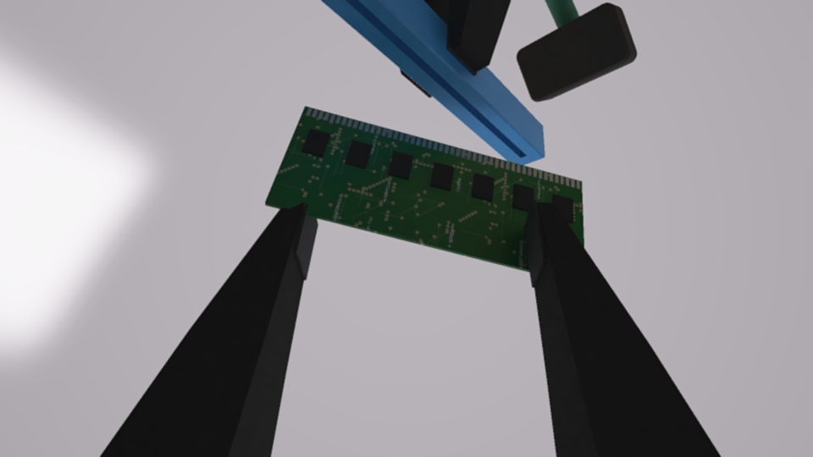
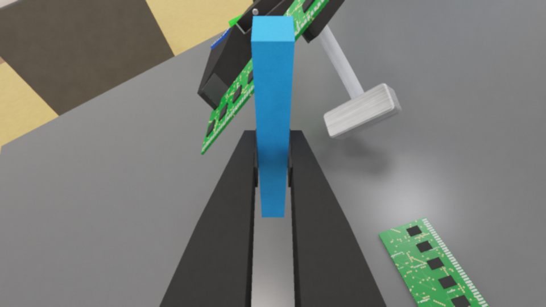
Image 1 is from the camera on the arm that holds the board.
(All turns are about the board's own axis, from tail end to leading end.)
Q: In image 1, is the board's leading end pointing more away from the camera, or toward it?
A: away
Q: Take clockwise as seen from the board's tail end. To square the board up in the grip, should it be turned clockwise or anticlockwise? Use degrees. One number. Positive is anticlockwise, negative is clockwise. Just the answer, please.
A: +12
